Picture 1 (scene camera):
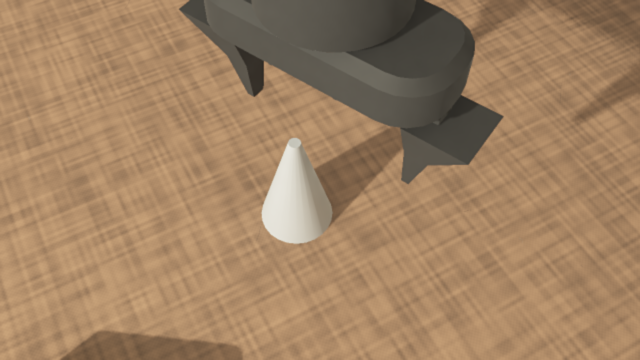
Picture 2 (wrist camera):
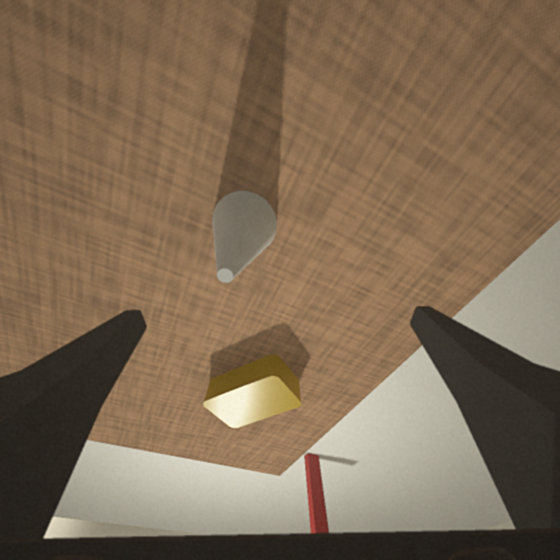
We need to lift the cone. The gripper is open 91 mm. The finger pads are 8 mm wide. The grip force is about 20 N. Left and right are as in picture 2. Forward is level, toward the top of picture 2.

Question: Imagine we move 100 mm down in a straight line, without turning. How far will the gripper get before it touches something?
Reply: About 79 mm
